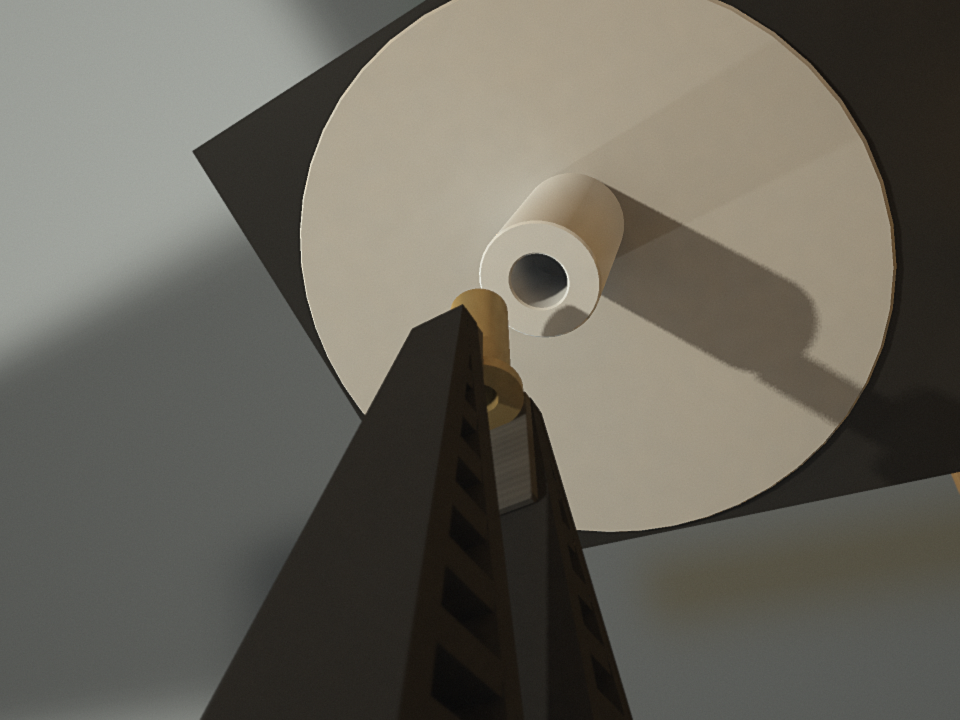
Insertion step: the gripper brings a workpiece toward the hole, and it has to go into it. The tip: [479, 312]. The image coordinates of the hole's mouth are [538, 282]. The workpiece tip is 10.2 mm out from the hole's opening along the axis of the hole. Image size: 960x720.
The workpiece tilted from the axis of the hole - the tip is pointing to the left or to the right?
left

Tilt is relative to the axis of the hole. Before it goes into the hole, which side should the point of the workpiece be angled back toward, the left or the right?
It should be angled back toward the right.

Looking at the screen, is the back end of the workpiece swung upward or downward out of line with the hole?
downward

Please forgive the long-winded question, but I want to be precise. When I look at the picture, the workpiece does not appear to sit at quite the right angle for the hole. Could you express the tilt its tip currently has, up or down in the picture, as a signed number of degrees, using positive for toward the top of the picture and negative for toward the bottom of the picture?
+10°

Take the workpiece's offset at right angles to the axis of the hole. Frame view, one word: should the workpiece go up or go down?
up

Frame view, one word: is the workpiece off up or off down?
down

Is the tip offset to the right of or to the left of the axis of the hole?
left

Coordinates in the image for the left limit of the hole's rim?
[510, 278]

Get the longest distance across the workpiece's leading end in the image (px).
57 px

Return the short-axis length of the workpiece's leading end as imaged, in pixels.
47 px

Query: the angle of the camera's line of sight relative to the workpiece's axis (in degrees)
35°

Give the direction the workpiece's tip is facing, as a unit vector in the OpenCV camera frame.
[0.00, -0.63, 0.78]

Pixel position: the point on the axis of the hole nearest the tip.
[525, 303]

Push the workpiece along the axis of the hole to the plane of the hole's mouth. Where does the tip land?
[494, 290]

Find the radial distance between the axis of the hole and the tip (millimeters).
8.9 mm
